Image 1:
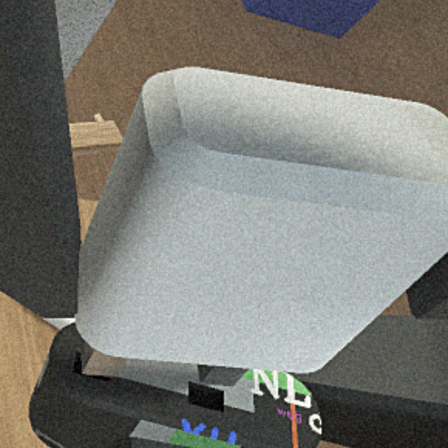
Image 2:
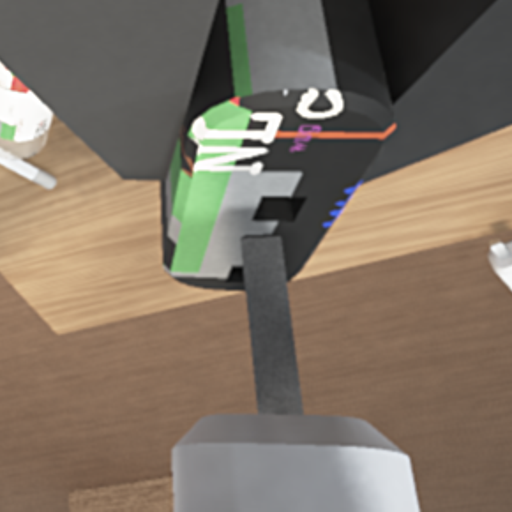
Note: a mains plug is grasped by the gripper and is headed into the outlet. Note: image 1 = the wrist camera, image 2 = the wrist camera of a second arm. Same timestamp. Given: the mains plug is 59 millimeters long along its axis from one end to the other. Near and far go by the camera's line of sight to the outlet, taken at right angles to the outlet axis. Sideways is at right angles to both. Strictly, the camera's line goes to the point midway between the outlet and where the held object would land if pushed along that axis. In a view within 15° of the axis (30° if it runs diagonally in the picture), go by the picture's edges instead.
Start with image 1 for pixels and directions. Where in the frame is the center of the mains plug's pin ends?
(156, 371)
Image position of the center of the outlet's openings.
(149, 381)
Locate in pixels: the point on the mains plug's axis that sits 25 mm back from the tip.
(210, 294)
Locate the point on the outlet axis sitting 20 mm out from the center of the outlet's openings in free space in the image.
(187, 324)
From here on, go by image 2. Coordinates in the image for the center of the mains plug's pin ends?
(264, 277)
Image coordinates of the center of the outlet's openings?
(260, 245)
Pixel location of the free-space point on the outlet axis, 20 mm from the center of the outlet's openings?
(279, 422)
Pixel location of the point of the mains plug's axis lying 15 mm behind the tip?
(279, 413)
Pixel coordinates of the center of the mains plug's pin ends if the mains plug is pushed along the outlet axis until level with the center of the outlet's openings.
(260, 245)
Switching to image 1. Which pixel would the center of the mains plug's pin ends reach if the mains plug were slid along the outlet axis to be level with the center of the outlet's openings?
(149, 382)
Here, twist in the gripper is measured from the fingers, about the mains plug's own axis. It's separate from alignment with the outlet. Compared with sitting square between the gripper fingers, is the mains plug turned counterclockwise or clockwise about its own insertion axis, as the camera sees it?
Counterclockwise
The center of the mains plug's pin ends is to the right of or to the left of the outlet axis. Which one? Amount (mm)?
0.1 mm right
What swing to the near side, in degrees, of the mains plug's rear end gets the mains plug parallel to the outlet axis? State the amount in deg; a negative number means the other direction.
0
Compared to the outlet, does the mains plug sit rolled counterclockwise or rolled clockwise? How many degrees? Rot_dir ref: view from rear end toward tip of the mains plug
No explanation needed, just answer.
12° counterclockwise
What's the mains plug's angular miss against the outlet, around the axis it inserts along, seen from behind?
12 degrees counterclockwise
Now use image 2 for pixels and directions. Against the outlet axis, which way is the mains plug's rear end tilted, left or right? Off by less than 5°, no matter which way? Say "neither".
neither
